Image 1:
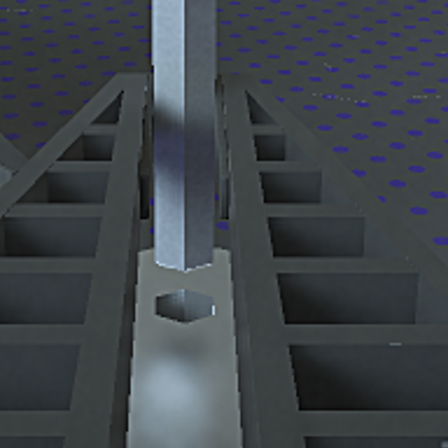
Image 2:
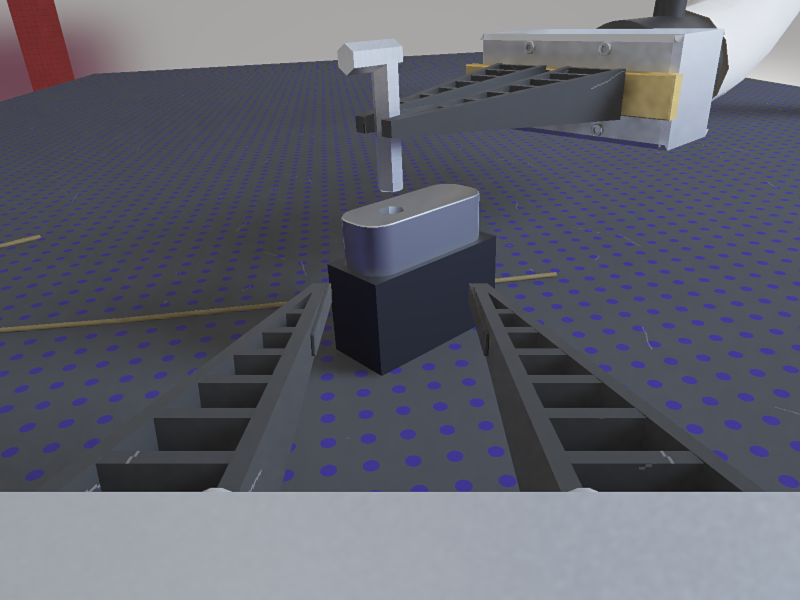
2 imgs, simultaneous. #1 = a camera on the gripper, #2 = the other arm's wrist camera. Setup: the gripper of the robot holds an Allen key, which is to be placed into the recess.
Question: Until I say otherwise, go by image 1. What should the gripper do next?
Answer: It's lined up and straight, so guide it straight in.

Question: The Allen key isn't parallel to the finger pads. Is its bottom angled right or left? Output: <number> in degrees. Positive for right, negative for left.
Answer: 0
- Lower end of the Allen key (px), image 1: [184, 258]
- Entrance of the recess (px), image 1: [184, 305]
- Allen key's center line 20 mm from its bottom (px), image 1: [184, 112]
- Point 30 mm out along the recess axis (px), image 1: [184, 89]
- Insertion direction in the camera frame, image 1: [0.00, 0.93, 0.36]
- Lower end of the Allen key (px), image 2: [390, 189]
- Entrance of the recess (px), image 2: [391, 210]
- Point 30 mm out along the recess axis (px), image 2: [386, 115]
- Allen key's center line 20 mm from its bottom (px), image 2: [387, 125]
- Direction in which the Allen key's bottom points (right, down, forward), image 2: [0.04, 0.90, 0.44]
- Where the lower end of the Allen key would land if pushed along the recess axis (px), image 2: [391, 210]
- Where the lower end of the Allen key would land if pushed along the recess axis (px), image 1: [184, 306]

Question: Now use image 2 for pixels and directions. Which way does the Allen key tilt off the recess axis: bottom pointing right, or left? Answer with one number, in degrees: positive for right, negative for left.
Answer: 0
